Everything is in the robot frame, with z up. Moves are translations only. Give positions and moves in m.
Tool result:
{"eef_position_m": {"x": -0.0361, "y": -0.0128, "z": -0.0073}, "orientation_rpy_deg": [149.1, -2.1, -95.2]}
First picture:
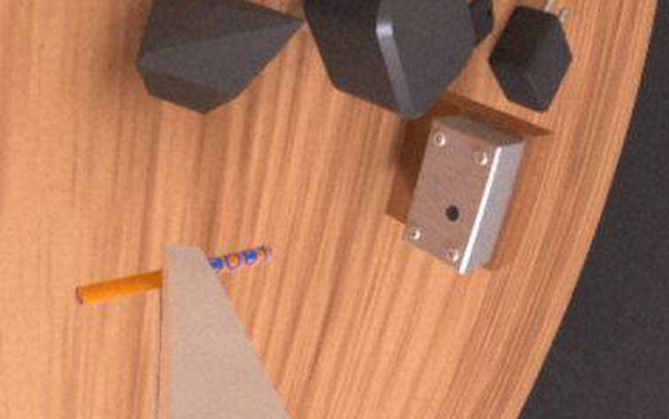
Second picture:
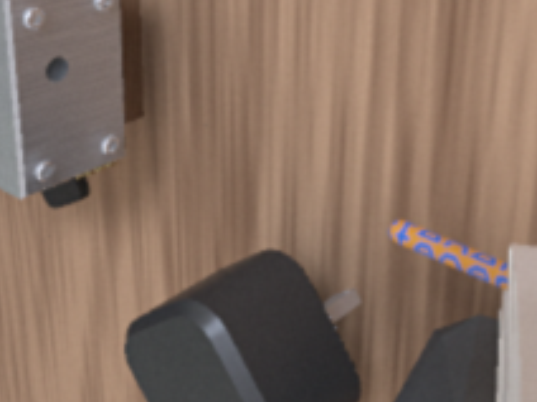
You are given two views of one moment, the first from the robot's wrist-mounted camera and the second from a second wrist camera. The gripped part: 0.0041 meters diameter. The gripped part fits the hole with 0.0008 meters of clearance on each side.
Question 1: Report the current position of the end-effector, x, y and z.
{"x": -0.0361, "y": -0.0128, "z": -0.0073}
